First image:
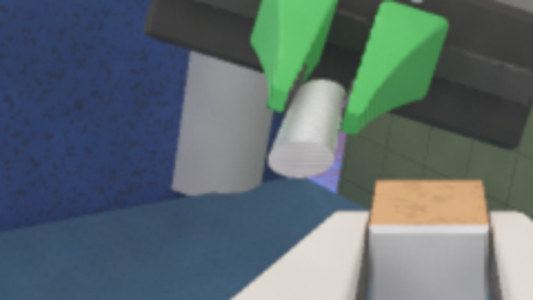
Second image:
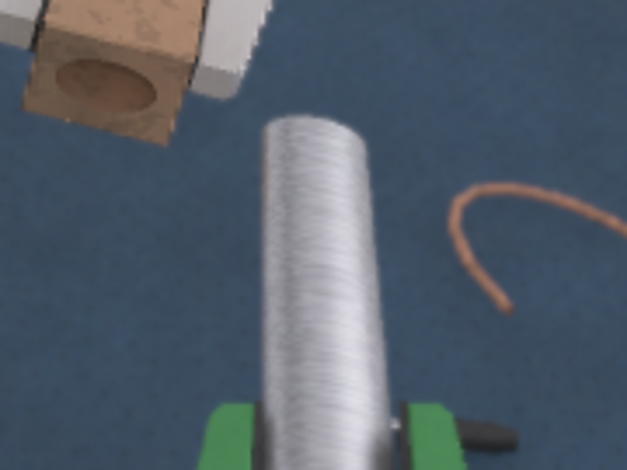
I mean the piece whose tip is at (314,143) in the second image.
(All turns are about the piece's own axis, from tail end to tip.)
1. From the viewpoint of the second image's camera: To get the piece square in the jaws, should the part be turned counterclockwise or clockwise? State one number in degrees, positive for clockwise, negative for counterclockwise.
-20

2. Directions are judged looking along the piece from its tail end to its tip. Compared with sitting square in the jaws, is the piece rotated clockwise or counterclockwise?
Clockwise

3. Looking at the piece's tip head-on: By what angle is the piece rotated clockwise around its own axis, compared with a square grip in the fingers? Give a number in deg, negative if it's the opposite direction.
-20

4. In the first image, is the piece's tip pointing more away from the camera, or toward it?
Toward
